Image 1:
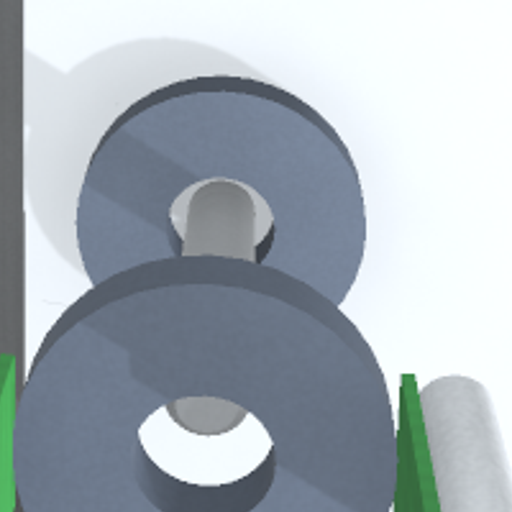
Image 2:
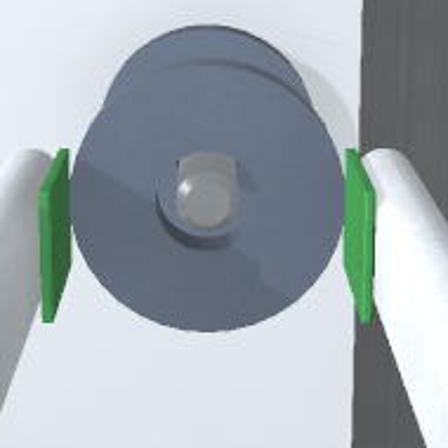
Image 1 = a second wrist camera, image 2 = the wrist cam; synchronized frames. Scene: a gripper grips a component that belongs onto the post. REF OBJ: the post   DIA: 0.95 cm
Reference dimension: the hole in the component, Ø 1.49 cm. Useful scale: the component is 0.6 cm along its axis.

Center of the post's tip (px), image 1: [206, 404]
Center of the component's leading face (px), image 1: [206, 424]
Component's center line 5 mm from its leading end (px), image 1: [204, 453]
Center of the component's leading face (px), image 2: [207, 189]
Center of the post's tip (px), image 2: [207, 204]
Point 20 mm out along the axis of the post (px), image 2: [207, 248]
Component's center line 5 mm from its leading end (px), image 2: [207, 199]
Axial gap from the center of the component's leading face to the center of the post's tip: 0 mm
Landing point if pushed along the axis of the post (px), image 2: [207, 189]
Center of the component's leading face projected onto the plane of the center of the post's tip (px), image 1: [206, 423]

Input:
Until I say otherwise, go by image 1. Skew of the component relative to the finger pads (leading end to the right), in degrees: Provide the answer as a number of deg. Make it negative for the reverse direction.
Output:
0

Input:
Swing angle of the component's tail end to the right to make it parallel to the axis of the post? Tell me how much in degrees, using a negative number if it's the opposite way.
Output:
0

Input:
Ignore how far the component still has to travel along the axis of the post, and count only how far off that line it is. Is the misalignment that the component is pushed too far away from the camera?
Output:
Yes
